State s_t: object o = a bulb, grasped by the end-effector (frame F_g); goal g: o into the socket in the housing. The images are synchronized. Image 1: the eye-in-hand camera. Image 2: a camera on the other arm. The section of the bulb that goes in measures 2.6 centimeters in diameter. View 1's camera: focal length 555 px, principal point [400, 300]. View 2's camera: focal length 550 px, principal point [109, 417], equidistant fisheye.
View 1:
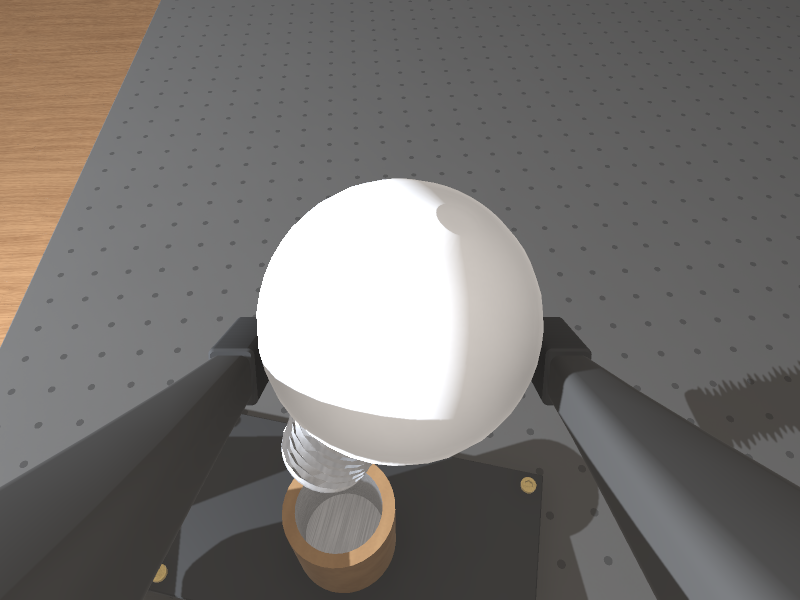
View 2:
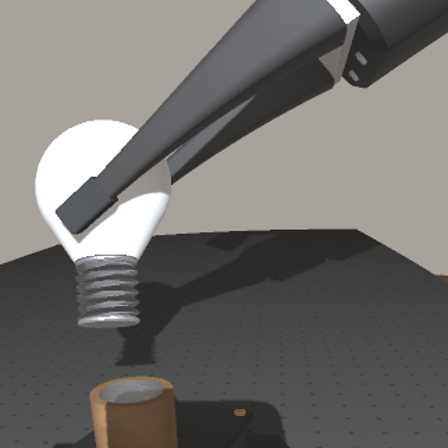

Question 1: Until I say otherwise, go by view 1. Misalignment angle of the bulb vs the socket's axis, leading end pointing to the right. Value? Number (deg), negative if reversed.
-20.4

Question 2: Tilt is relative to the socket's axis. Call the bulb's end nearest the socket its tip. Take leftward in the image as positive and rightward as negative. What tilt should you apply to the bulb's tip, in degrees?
-20.4°

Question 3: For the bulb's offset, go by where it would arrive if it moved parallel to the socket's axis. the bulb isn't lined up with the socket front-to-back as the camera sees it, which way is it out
back, away from the camera

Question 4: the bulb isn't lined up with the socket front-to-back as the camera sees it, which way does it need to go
forward, toward the camera

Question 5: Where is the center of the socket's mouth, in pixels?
[338, 507]

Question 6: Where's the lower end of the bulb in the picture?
[325, 450]

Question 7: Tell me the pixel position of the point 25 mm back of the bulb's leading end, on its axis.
[351, 404]

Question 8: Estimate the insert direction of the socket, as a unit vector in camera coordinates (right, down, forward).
[0.00, 0.63, 0.78]

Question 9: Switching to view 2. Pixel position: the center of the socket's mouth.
[131, 390]

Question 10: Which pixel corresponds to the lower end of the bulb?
[108, 324]

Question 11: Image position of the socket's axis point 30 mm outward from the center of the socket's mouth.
[123, 320]

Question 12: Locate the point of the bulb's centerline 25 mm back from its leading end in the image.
[106, 264]

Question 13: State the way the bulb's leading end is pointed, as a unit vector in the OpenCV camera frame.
[0.04, 1.00, 0.05]

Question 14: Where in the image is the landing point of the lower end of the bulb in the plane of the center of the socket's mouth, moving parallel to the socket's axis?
[116, 391]

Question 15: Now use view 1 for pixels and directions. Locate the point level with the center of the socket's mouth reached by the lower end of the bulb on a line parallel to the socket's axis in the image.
[335, 488]
